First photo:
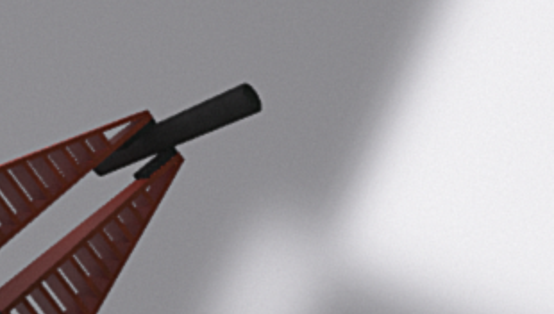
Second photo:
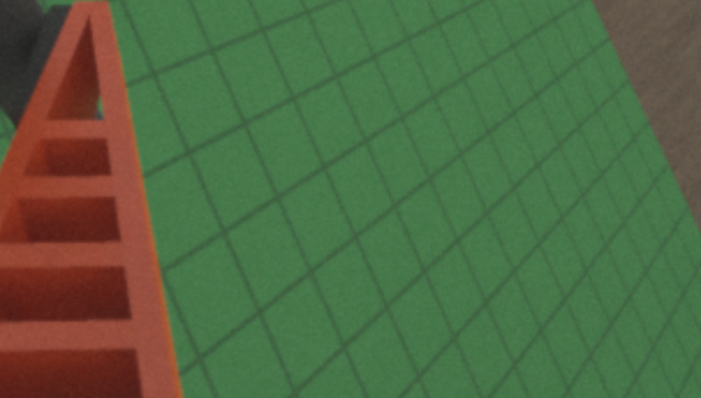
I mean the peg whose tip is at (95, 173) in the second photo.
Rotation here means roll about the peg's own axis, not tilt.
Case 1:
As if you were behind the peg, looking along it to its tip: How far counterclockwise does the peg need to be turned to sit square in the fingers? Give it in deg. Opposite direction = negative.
-8
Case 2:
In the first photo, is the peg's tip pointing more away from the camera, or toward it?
toward
